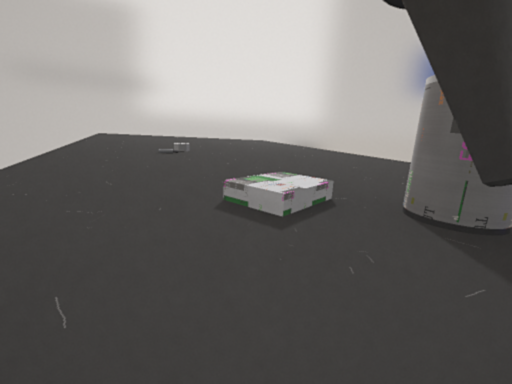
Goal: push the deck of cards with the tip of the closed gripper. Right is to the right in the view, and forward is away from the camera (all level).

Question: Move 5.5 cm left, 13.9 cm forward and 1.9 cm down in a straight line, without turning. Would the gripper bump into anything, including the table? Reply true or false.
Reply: false
